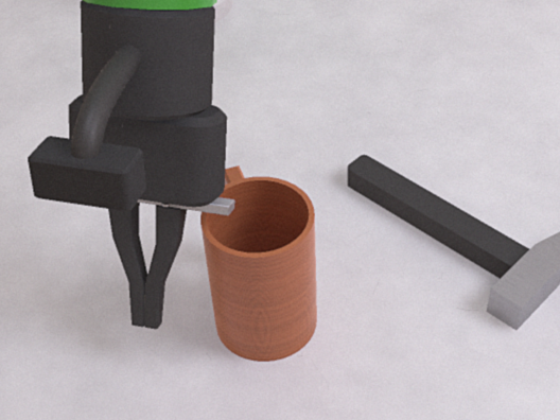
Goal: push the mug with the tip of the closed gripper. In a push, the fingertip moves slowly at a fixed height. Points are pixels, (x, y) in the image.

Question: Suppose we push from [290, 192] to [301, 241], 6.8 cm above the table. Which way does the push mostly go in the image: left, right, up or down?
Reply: down

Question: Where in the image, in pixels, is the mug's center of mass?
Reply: [259, 269]

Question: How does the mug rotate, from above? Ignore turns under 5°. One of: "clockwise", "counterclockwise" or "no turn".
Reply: clockwise
